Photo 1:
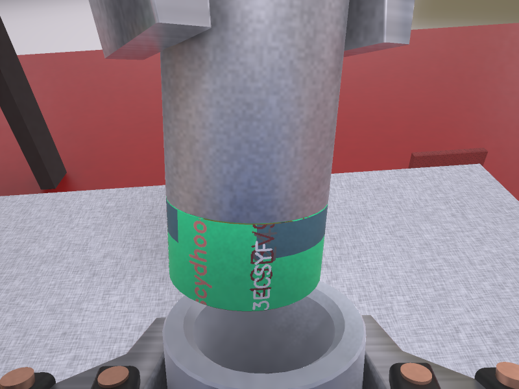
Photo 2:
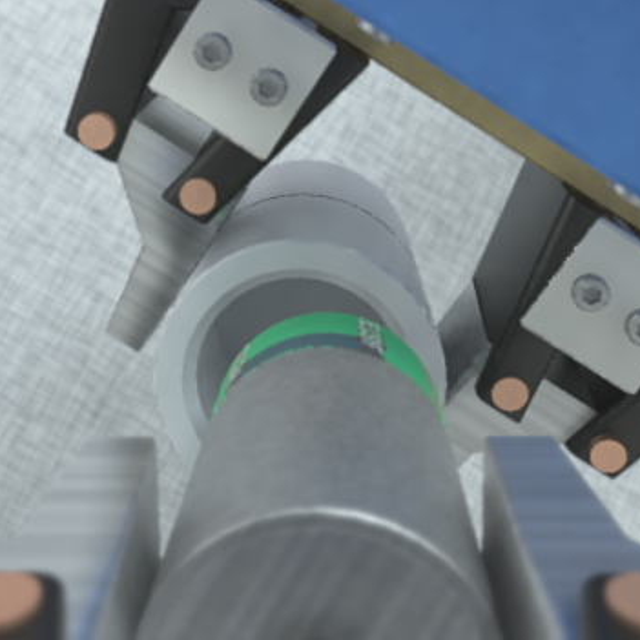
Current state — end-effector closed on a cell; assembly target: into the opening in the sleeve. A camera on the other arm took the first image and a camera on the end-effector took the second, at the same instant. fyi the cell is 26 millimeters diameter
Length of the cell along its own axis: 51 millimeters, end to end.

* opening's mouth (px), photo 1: (263, 315)
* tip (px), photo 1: (245, 267)
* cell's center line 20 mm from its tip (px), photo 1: (249, 155)
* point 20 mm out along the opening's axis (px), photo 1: (262, 214)
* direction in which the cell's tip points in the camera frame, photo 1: [-0.04, 0.95, 0.31]
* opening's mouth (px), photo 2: (298, 383)
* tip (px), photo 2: (328, 422)
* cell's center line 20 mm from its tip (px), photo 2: (325, 500)
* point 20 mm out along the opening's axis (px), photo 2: (294, 459)
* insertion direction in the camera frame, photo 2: [0.04, -0.12, 0.99]
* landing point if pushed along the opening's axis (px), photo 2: (327, 384)
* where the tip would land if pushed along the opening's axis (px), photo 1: (246, 321)
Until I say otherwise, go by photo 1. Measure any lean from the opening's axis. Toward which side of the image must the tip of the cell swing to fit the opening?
Right
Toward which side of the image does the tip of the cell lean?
Left
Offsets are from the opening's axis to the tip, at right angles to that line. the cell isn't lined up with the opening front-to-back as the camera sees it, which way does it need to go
back, away from the camera
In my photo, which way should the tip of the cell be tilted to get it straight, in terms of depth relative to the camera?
Toward the camera
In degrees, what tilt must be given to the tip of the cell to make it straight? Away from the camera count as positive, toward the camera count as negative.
-3°
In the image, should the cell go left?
No
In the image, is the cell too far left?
Yes
